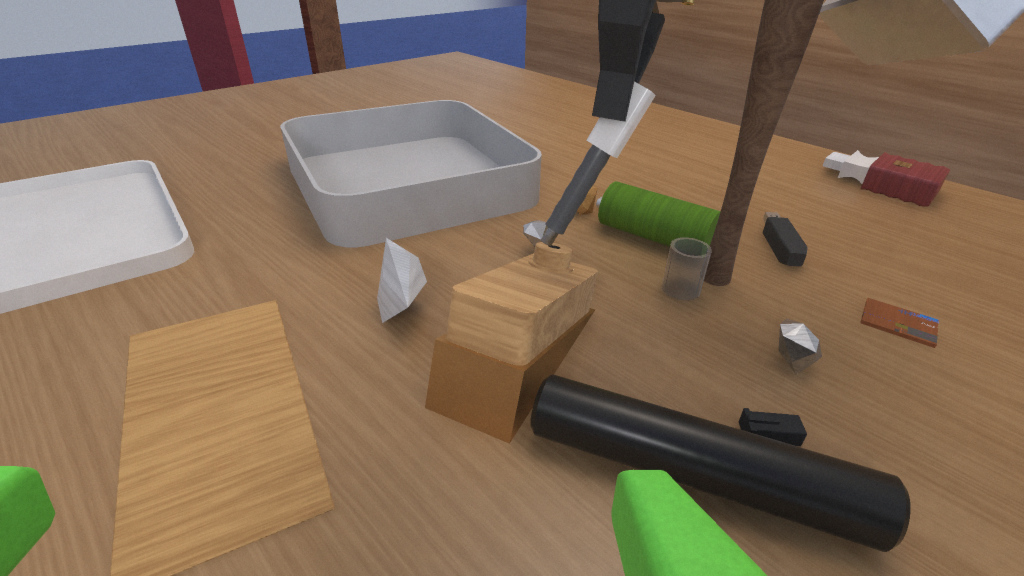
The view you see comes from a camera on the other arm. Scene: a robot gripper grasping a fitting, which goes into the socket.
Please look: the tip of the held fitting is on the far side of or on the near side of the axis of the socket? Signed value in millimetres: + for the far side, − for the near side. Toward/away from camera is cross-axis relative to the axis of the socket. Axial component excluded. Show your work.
Leading end at (546, 242), socket at (554, 246)
Gap along the axis ≈ 5.0 mm
Pushed straight in, it lands at (544, 253)
Its miss has a component of 8.6 px to the near side
Scale that way ≈ 0.5 px/mm
Offset = 8.6 / 0.5 = 17.2 mm
Answer: -17.2

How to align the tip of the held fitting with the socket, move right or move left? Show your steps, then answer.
Leading end at (546, 242), socket at (554, 246)
Gap along the axis ≈ 5.0 mm
Pushed straight in, it lands at (544, 253)
Its miss has a component of 8.9 px left
Scale that way ≈ 2.18 px/mm
Offset = 8.9 / 2.18 = 4.1 mm
Answer: right

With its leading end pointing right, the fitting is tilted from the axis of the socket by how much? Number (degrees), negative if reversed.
-20

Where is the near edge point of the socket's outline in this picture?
(554, 248)

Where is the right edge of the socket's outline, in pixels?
(560, 248)

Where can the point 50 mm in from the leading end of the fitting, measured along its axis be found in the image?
(607, 140)

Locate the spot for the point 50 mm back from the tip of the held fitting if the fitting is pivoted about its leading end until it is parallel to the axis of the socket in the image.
(568, 125)
